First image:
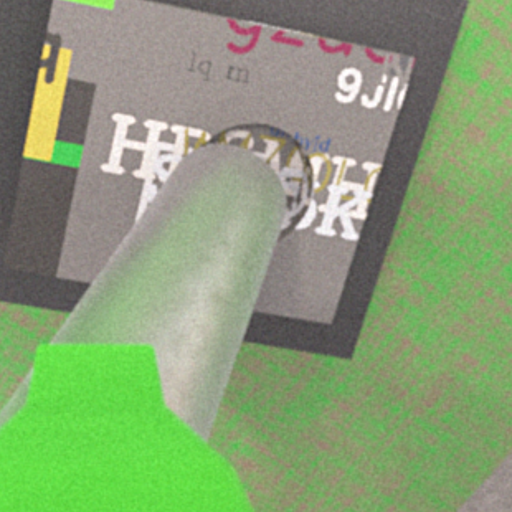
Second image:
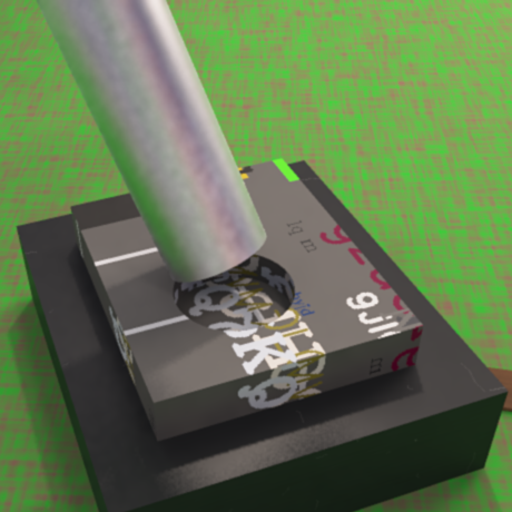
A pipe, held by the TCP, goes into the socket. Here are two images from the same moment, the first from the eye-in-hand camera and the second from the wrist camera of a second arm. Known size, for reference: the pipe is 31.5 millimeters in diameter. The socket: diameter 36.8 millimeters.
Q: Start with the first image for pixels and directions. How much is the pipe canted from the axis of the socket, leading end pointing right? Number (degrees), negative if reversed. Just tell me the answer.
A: 26
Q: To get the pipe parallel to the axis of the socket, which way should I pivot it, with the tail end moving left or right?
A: Right
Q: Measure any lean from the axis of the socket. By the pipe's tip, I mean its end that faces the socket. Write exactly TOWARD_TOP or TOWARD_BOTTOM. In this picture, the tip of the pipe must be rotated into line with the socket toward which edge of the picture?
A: TOWARD_BOTTOM
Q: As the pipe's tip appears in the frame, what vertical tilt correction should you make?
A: Tip tilted down
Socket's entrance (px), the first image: (249, 187)
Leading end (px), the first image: (226, 198)
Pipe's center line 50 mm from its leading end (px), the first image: (167, 310)
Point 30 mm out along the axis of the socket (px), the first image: (282, 228)
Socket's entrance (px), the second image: (233, 289)
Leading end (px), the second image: (217, 255)
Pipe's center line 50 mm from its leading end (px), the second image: (147, 100)
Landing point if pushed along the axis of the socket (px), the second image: (218, 275)
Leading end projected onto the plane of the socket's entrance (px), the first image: (219, 189)
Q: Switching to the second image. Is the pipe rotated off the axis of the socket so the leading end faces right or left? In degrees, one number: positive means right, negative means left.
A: 22
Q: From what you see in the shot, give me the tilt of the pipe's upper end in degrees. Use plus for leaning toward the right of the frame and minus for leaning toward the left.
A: -22°
